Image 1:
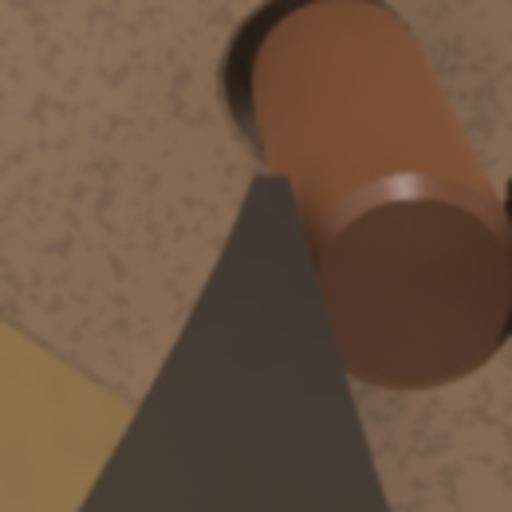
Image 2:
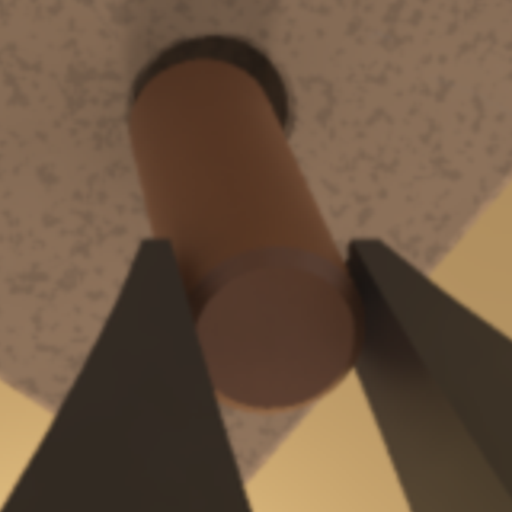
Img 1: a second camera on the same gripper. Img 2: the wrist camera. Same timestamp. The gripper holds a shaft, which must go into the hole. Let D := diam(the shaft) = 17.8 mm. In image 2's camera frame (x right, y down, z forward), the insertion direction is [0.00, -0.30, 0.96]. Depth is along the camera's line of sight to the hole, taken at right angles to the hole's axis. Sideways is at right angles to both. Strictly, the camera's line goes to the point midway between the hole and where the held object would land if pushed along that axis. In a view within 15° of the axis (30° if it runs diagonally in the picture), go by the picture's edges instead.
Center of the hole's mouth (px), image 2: (211, 112)
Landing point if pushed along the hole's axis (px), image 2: (197, 118)
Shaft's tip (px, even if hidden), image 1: (338, 79)
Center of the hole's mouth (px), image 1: (320, 81)
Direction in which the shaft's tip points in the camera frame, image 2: [-0.02, -0.33, 0.94]
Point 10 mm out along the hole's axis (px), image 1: (331, 115)
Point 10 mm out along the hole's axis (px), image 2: (221, 139)
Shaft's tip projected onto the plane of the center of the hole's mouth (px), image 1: (336, 74)
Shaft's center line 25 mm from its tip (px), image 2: (228, 205)
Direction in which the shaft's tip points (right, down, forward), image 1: [0.02, -0.24, 0.97]
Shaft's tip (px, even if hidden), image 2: (199, 123)
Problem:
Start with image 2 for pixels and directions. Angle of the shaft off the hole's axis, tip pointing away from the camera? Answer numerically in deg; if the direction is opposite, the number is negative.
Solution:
-2
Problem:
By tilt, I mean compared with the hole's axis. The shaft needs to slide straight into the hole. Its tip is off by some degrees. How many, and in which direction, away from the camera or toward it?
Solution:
2 degrees, toward the camera.
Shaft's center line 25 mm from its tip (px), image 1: (367, 159)
